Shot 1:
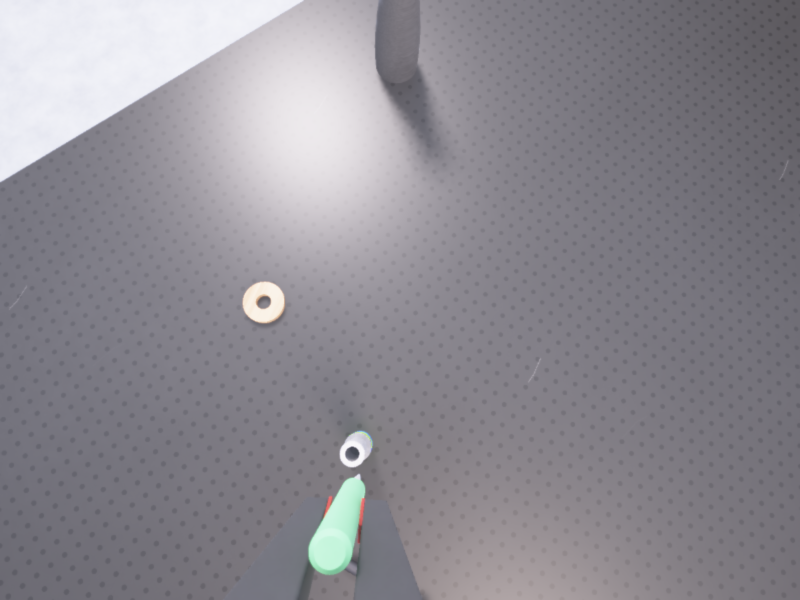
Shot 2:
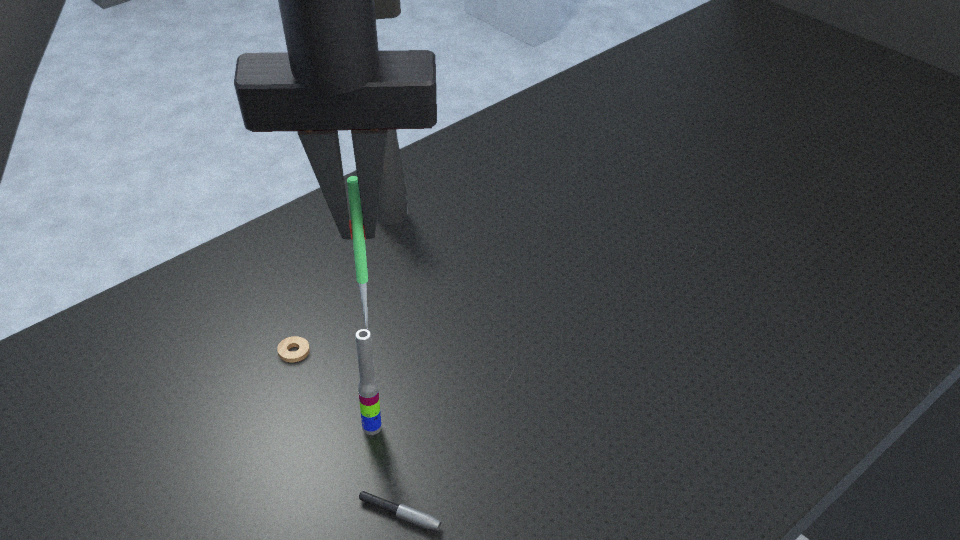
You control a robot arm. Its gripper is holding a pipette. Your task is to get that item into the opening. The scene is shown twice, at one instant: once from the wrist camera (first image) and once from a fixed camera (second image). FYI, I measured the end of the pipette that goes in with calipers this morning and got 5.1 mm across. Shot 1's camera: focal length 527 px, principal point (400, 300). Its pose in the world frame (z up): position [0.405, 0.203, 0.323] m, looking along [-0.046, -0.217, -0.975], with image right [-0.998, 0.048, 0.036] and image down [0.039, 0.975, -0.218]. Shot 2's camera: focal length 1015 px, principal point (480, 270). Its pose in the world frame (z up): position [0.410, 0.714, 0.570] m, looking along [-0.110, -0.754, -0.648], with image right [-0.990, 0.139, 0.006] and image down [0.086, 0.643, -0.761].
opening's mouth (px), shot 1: (352, 453)
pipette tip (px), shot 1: (358, 475)
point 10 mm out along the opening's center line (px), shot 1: (350, 455)
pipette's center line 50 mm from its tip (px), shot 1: (352, 493)
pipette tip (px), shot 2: (366, 329)
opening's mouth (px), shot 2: (363, 334)
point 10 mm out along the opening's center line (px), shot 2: (362, 323)
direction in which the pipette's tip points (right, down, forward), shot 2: [-0.01, 0.76, 0.65]
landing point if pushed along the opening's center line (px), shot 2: (368, 341)
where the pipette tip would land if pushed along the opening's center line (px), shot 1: (359, 472)

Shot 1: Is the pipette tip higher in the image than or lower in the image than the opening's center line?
lower

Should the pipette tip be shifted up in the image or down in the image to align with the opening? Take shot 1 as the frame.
up

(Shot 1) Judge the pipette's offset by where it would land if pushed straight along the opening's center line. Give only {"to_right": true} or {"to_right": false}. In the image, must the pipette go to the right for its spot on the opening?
{"to_right": false}
